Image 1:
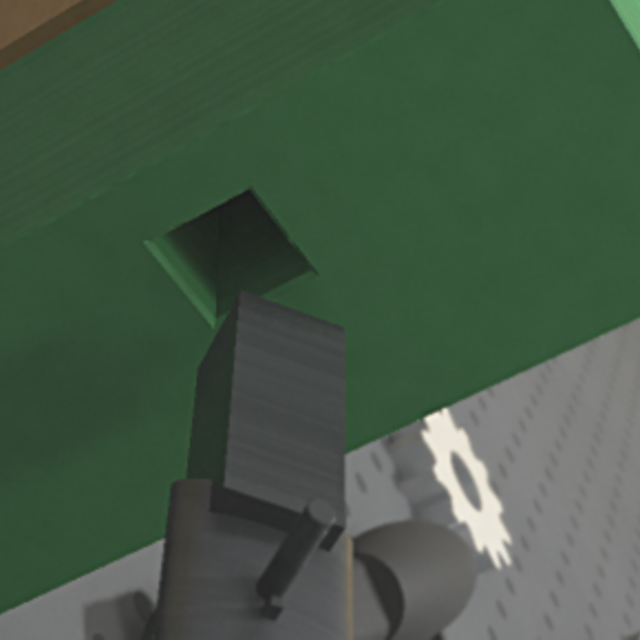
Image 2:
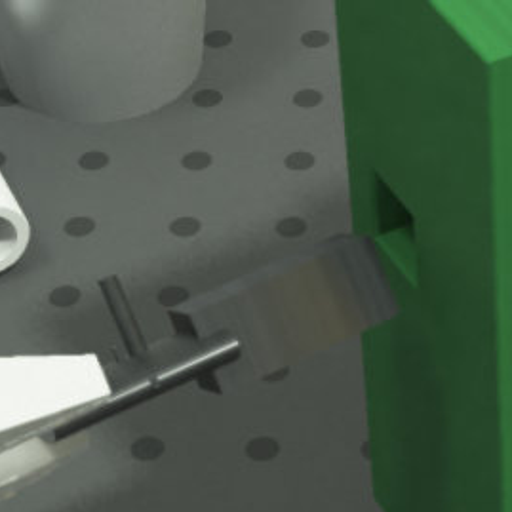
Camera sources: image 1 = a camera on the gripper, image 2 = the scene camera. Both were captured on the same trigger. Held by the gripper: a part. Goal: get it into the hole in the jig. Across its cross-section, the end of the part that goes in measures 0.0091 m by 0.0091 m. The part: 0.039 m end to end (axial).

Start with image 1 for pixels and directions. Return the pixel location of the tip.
(270, 345)
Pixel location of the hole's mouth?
(231, 259)
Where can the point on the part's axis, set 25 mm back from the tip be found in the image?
(257, 592)
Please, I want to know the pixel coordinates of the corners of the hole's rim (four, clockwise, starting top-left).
(151, 244), (249, 192), (311, 273), (215, 322)
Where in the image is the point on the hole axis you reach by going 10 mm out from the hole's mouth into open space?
(230, 334)
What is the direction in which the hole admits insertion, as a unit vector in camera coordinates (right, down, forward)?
[0.05, -0.50, 0.86]
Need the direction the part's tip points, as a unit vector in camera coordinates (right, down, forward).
[0.09, -0.55, 0.83]
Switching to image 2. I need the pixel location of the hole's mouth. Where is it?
(393, 227)
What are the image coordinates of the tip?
(371, 271)
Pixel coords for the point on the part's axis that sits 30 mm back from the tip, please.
(117, 387)
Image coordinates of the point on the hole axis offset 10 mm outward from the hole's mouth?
(310, 257)
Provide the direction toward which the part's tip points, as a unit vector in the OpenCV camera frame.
[0.85, -0.42, 0.32]
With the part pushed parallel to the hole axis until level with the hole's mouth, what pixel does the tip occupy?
(417, 255)
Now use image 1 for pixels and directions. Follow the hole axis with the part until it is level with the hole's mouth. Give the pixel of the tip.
(270, 304)
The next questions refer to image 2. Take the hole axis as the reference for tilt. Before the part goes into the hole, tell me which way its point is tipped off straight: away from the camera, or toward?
Toward
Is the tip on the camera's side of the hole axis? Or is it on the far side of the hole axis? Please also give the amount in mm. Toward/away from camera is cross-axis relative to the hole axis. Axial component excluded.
Camera's side, 4 mm
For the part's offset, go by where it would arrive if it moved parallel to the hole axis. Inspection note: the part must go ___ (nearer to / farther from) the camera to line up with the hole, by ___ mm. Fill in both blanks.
Farther from, 4 mm
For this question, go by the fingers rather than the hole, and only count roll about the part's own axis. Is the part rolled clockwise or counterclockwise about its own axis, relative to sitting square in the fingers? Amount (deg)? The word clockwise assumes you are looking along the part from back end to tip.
Clockwise, 24 degrees
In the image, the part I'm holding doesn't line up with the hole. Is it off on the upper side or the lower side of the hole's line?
lower
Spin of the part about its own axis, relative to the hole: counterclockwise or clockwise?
Counterclockwise
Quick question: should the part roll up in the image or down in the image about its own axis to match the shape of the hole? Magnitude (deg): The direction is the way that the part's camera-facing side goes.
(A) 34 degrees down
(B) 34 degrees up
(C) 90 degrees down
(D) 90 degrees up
A
